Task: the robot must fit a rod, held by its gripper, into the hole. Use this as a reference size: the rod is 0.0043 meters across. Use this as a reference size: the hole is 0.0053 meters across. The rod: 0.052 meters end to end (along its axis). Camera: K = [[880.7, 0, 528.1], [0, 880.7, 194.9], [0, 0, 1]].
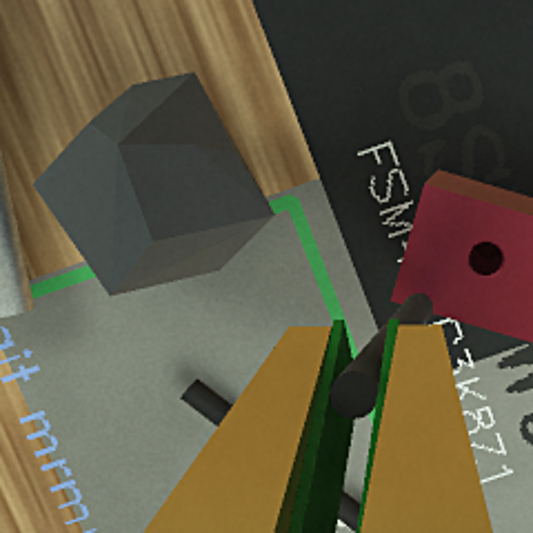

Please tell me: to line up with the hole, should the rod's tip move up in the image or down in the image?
Up
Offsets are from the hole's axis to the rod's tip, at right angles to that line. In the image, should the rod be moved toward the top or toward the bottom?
Top
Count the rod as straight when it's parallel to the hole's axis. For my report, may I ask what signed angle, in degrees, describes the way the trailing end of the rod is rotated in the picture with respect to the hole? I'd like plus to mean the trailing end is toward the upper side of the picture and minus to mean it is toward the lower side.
+6°
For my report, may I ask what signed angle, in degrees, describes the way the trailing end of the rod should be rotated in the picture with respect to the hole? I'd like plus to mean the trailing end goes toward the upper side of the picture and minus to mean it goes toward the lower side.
-6°
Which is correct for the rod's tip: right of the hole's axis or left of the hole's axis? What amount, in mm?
9.7 mm left
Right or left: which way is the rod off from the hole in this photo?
It's off to the left.
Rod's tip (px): (418, 307)
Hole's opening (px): (485, 259)
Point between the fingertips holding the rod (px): (373, 355)
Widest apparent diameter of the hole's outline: 34 px
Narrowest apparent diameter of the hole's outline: 33 px
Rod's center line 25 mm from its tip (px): (395, 339)
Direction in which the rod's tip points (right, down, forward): [-0.01, -0.03, 1.00]
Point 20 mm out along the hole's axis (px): (478, 290)
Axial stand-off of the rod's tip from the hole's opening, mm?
Unclear from nearly end-on: about 0 to 12 mm. A side view would settle it.
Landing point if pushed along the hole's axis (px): (422, 299)
